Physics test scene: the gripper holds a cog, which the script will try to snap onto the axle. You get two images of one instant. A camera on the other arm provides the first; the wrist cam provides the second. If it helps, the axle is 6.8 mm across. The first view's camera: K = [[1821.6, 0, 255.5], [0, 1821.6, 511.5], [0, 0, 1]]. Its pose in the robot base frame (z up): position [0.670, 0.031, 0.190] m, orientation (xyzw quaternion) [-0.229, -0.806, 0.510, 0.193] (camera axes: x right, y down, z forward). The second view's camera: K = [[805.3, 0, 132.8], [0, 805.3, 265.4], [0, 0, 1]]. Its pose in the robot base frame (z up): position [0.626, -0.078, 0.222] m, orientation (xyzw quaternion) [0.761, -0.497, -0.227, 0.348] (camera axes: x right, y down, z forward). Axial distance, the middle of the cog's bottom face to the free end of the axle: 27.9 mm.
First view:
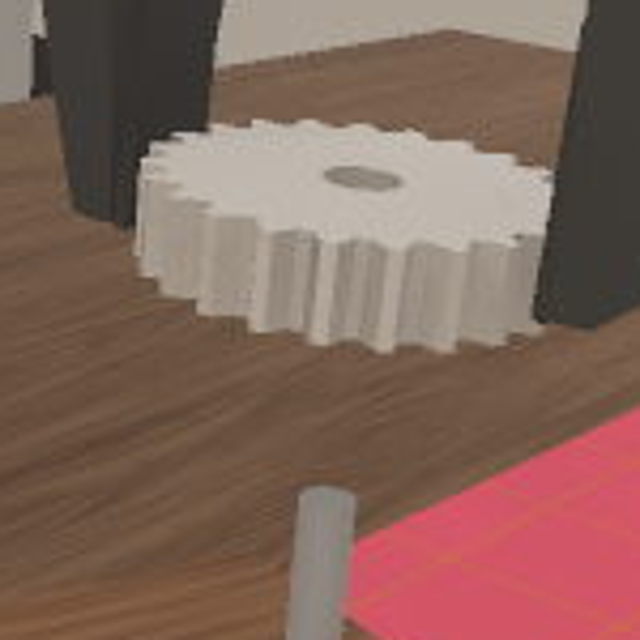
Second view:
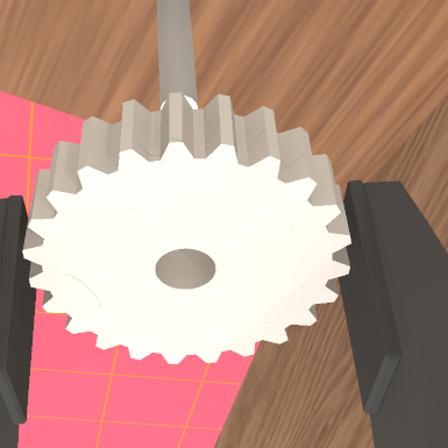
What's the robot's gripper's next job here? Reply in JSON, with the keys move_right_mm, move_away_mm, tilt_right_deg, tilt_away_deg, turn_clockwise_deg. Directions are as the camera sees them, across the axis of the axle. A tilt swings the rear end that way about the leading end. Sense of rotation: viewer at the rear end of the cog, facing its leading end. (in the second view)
{"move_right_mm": 0.2, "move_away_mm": 0.4, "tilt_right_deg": 2, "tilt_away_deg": 2, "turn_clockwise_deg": 0}
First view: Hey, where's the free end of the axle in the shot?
(328, 498)
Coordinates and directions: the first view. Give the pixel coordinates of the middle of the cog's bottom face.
(351, 271)
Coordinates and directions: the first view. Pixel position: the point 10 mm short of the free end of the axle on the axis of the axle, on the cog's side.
(336, 419)
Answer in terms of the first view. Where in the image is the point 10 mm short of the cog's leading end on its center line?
(362, 184)
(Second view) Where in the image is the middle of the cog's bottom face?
(184, 219)
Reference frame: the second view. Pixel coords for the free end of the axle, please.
(179, 110)
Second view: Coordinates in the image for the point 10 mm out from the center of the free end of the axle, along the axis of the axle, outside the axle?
(181, 146)
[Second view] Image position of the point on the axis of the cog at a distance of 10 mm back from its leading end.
(185, 266)
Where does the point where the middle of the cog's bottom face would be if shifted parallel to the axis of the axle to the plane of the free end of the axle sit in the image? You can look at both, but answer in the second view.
(178, 108)
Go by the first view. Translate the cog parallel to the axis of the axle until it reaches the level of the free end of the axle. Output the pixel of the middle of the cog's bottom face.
(327, 500)
